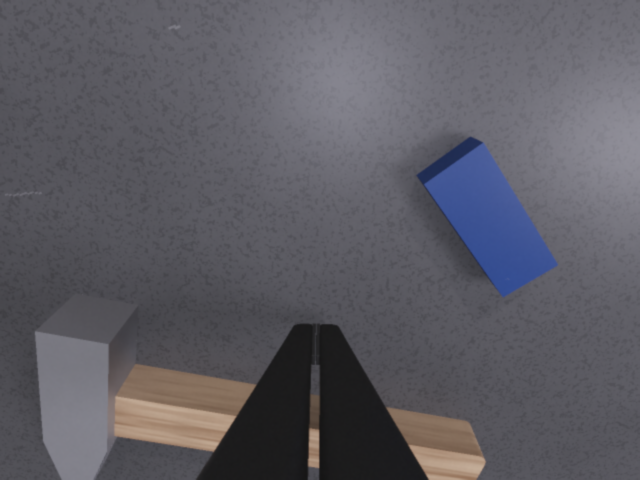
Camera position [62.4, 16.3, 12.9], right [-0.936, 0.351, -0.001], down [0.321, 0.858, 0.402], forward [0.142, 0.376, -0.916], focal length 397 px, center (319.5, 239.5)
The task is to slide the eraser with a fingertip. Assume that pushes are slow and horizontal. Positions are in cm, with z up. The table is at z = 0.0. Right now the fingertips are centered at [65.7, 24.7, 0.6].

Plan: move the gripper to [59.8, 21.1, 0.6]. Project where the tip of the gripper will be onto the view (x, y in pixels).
[449, 187]

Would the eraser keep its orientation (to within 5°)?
No.
